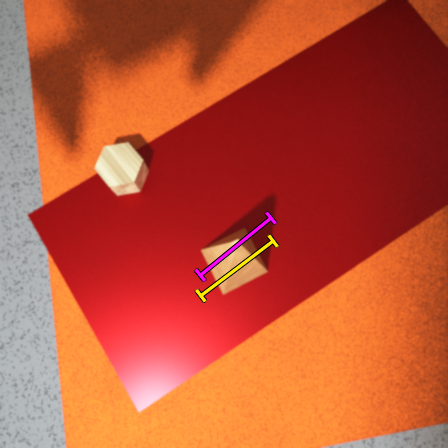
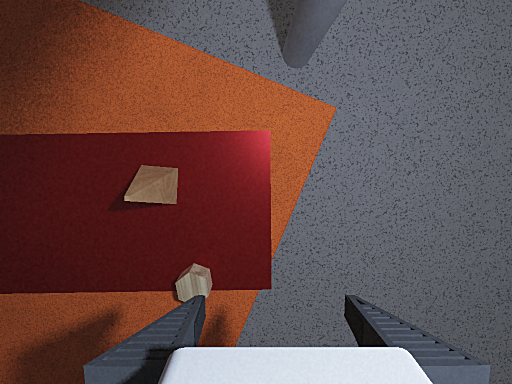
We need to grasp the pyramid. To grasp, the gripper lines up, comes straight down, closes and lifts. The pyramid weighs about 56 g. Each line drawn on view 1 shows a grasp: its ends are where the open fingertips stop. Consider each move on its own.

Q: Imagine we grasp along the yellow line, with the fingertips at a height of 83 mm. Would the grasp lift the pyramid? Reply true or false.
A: false

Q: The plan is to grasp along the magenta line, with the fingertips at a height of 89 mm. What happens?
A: It's held firmly, and lifts cleanly.
